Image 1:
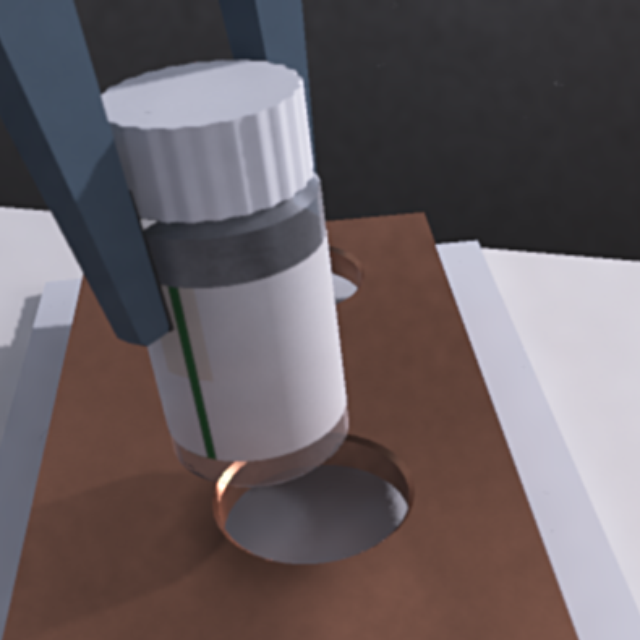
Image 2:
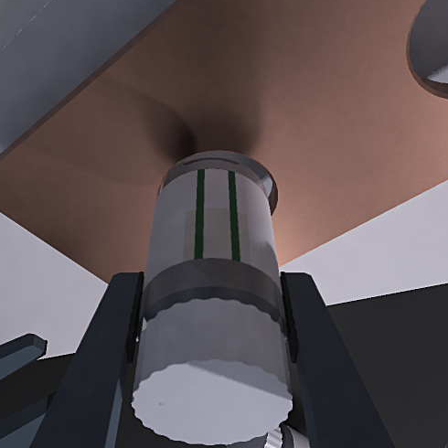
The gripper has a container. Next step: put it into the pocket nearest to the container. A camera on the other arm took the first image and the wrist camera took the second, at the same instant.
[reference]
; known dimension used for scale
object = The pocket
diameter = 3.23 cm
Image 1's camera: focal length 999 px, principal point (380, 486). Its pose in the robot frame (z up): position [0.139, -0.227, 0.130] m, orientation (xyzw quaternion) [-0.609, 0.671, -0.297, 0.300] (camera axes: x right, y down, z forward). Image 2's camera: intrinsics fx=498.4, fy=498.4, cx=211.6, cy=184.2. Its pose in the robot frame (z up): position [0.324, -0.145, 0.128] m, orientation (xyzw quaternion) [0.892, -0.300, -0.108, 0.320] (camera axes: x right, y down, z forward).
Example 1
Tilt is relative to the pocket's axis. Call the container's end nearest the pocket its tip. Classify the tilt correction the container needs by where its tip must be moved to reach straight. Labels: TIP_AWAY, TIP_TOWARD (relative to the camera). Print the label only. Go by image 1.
TIP_AWAY
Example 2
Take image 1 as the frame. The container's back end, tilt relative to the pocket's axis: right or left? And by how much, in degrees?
1.8° left
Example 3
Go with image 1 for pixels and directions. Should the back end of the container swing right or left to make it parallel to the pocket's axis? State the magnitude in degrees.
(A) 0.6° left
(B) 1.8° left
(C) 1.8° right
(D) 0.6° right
C
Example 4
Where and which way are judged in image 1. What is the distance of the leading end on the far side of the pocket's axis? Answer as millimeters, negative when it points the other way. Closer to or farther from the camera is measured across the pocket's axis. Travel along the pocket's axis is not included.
4.1
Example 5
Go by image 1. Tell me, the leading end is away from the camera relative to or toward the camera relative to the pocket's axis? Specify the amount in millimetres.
4.1 mm away
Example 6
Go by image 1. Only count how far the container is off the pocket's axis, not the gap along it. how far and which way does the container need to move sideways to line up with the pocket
7.3 mm right
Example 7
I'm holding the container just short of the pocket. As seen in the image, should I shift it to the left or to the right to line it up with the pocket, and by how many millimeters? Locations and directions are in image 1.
To the right, 7.3 mm
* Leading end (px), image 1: (263, 440)
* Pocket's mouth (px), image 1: (313, 493)
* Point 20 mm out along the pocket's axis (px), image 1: (303, 395)
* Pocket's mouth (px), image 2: (218, 199)
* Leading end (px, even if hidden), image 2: (211, 199)
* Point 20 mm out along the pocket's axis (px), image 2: (218, 250)
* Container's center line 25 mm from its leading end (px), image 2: (212, 270)
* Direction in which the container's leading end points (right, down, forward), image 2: [0.00, -0.60, 0.80]
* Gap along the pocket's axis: 9.3 mm
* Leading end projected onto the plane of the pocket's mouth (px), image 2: (212, 176)
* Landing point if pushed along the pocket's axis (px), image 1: (269, 483)
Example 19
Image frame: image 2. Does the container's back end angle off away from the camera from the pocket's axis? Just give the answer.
No
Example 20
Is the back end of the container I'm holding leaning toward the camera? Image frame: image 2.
Yes.
